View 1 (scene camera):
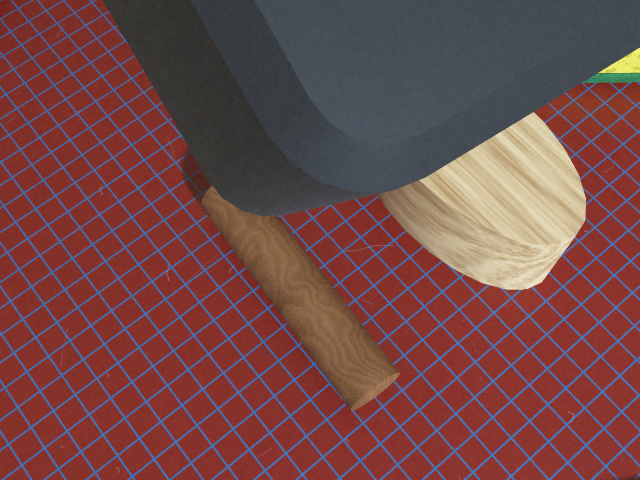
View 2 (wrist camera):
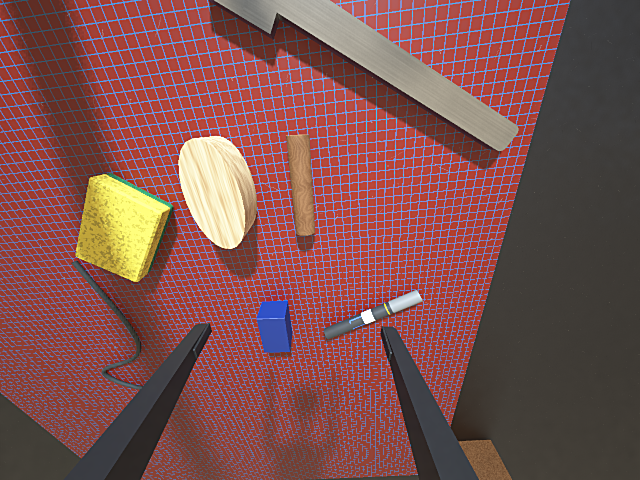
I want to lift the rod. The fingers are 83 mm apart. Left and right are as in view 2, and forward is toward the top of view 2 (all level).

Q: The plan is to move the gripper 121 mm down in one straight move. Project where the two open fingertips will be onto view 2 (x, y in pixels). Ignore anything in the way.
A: [265, 227] and [351, 229]

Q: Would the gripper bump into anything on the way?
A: No.

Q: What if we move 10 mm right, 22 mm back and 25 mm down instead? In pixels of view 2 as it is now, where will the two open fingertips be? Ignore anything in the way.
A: [250, 320] and [382, 322]

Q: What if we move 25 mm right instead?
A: [262, 327] and [431, 329]

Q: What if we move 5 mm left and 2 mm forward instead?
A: [200, 323] and [372, 326]

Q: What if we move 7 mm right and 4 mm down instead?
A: [229, 320] and [393, 323]
